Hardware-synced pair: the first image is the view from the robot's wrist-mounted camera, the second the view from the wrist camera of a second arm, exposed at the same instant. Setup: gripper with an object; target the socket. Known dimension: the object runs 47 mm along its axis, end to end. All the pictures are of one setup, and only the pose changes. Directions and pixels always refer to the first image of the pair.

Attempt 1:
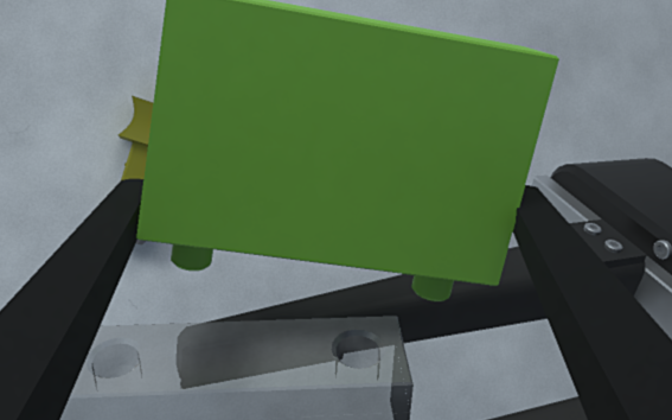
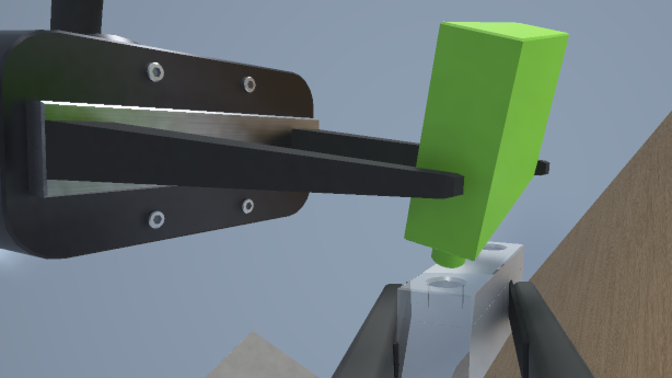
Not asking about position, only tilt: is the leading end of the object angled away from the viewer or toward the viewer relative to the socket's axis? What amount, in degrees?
toward, 13°
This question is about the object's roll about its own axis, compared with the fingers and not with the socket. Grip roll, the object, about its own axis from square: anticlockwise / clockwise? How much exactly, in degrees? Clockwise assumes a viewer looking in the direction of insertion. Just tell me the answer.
anticlockwise, 7°

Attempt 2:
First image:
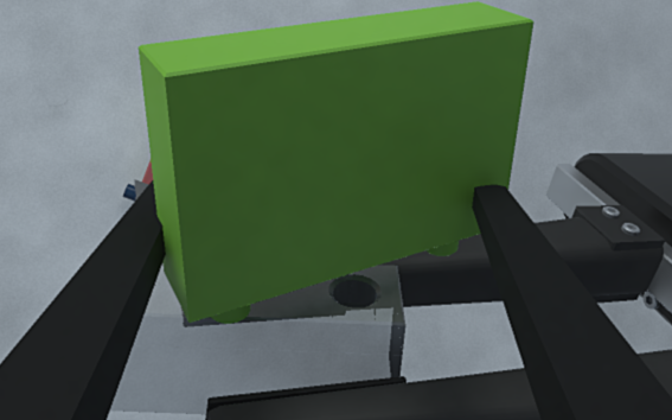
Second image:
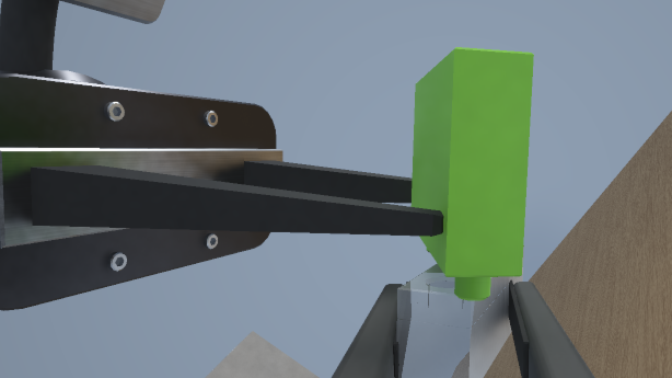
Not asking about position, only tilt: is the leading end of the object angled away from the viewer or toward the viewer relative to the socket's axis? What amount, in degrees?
toward, 1°
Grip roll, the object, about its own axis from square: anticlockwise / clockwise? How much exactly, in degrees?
anticlockwise, 28°

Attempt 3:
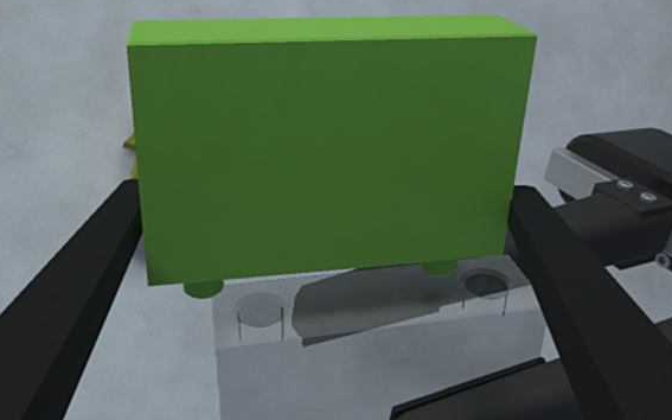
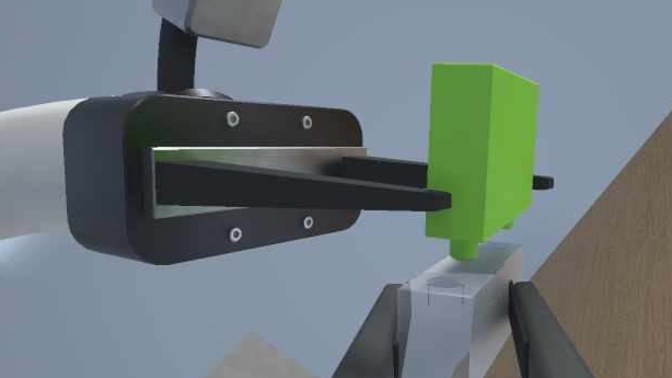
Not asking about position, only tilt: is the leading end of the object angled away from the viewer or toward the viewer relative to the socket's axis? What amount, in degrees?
toward, 2°
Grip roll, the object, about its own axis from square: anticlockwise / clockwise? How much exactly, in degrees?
anticlockwise, 12°

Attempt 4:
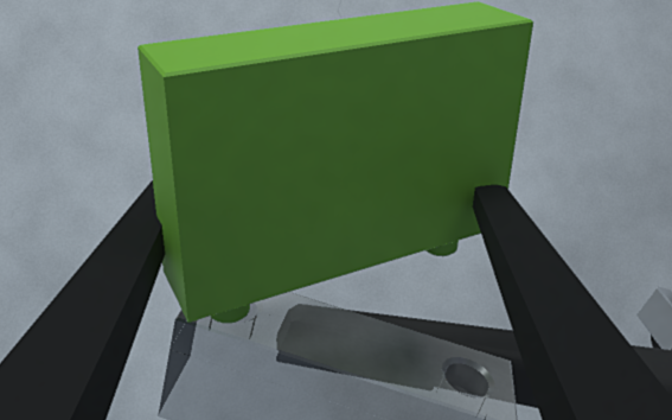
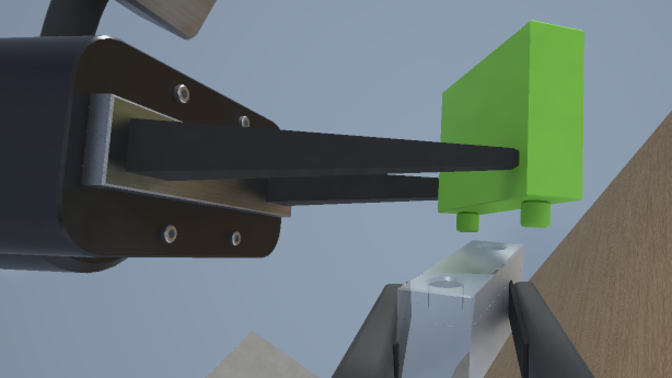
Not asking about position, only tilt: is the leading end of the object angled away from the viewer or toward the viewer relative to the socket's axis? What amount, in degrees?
away, 4°
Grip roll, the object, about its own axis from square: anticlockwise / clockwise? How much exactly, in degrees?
anticlockwise, 28°

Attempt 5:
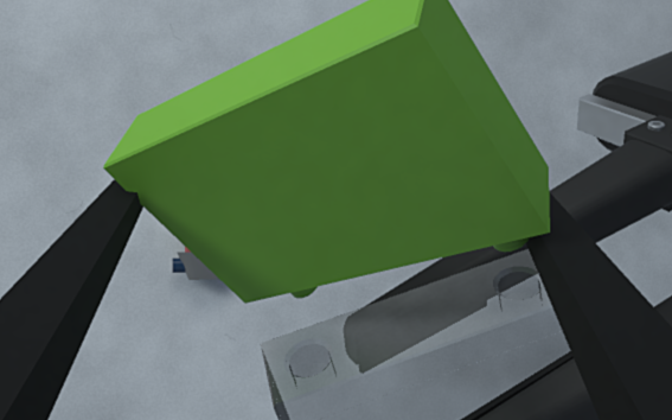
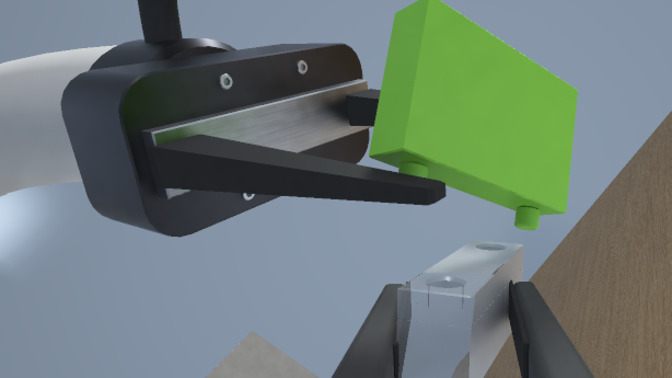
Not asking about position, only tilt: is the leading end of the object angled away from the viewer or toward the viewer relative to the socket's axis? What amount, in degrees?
away, 3°
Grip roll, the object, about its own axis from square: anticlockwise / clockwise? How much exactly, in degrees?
clockwise, 15°
